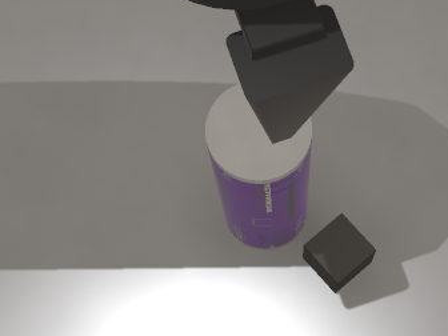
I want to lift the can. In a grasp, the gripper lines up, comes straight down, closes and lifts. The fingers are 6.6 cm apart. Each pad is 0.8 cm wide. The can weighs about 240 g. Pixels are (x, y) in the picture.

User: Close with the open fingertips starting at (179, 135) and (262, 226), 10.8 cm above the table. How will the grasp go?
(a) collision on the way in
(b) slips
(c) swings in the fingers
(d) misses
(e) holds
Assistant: b
